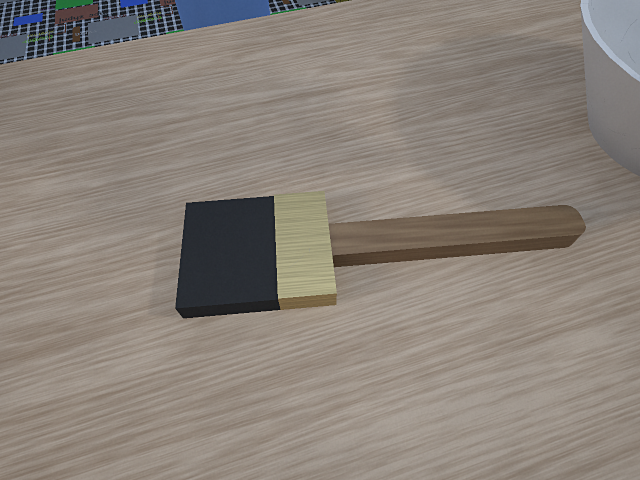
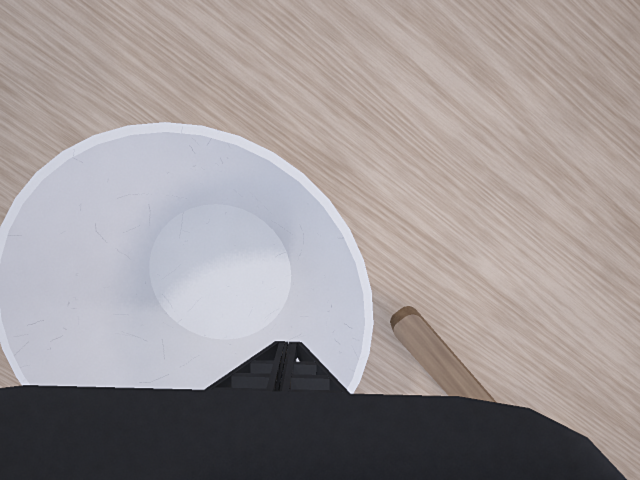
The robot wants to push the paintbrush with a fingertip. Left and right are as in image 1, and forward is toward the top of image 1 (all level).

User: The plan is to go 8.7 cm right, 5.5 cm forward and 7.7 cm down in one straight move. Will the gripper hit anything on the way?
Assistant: Yes
